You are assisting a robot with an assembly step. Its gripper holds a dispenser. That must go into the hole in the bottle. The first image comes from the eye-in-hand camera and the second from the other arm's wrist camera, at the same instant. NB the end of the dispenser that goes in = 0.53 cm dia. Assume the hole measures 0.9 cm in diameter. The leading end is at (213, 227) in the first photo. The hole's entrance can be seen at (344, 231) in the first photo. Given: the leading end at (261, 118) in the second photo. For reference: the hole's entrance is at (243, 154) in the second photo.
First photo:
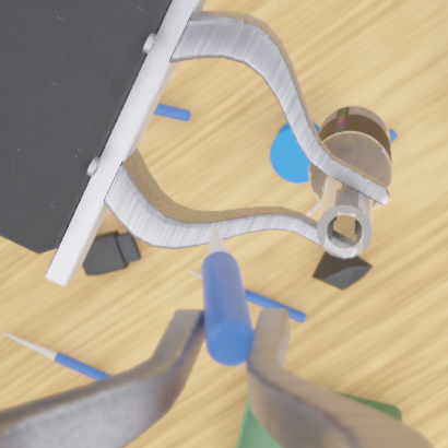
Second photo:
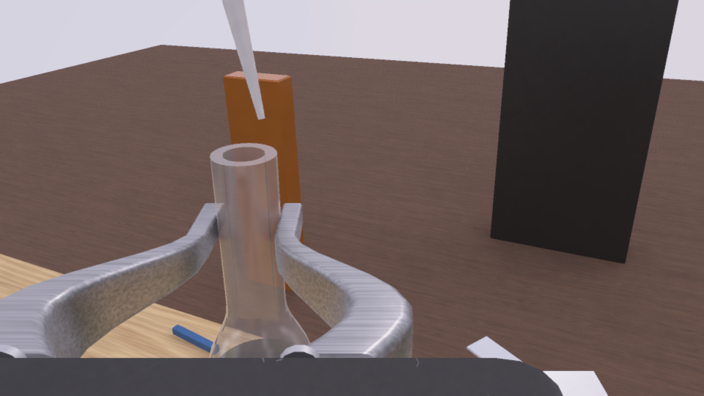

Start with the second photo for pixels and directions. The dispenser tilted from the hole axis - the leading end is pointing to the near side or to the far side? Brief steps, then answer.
If it were straight, the dispenser would be seen about 73° from end-on
It's seen about 83° from end-on
Its rear end leans 83 - 73 = 10° to the far side, so its leading end points to the near side
Answer: near side
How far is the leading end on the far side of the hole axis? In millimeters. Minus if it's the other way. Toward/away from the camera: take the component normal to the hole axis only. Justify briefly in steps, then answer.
The second photo: leading end at (261, 118), hole at (243, 154)
The first photo: leading end at (213, 227), hole at (344, 231)
Let g be the gap along the axis, d the offset away from the second photo's camera, and s the offset to the right in the second photo
s ≈ 3.6 mm
In the second photo it looks 5.2 mm out along the axis: 0.94 g + 0.34 d - 0.01 s = 5.2
In the first photo it looks -30.1 mm across the axis (right is positive): 0.98 d - 0.22 s = -30.1
Solving: g = 16.4 mm, d = -29.9 mm
Answer: -29.9
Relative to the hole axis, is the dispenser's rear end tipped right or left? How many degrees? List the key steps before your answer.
Leading end at (261, 118)
10 mm back along its center line: (245, 52)
If it were straight, that would be at (257, 52)
The difference has a component of 11.3 px left
At about 6.88 px/mm, that's 11.3 / 6.88 = 1.6 mm
Its rear end leans asin(1.6 / 10) = 9° that way, so its leading end points right
Answer: left, 9 degrees
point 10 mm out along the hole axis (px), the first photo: (343, 244)
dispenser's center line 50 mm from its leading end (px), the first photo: (222, 287)
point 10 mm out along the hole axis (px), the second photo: (239, 108)
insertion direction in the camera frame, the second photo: [0.00, 0.91, 0.42]
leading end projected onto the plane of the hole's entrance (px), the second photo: (268, 214)
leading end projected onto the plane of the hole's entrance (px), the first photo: (225, 206)
